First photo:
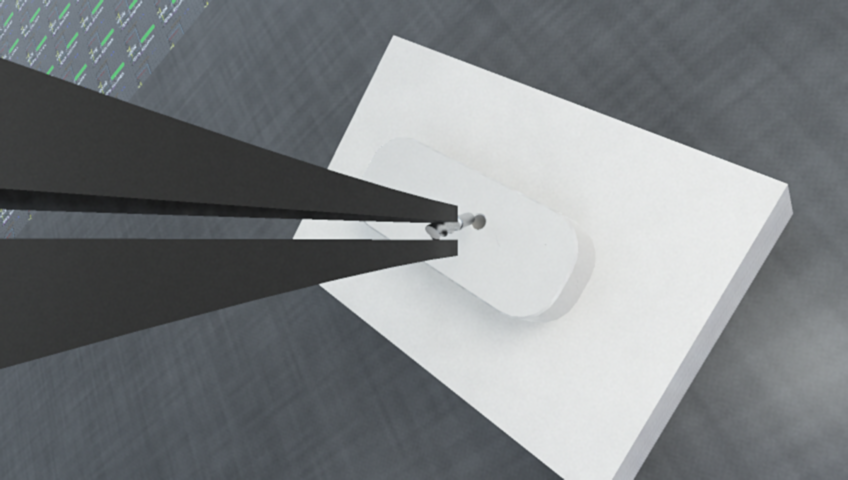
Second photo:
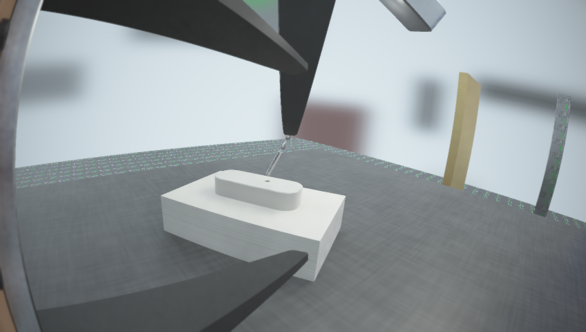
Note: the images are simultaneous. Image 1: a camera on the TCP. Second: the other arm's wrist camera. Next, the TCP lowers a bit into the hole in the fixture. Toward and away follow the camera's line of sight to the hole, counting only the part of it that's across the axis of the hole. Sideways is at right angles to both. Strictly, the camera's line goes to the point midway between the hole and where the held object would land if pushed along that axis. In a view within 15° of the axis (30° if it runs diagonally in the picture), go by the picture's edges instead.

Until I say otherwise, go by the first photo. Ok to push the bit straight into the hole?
Not yet. Swing the bit's rear end 5.4 deg toward the top of the picture and 25.6 deg away from the viewer, pivoting on its leading end. Then guide it straight in.
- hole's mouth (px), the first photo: (478, 221)
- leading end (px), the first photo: (468, 218)
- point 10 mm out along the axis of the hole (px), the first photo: (460, 214)
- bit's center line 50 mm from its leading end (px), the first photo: (435, 231)
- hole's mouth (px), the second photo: (267, 180)
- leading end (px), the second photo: (267, 174)
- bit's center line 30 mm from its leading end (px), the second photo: (283, 145)
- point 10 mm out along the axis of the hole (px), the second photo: (267, 169)
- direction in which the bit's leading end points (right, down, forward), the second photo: [-0.46, 0.78, 0.42]
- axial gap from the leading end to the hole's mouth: 5.9 mm
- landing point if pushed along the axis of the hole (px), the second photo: (267, 181)
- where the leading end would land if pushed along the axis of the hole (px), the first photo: (478, 222)
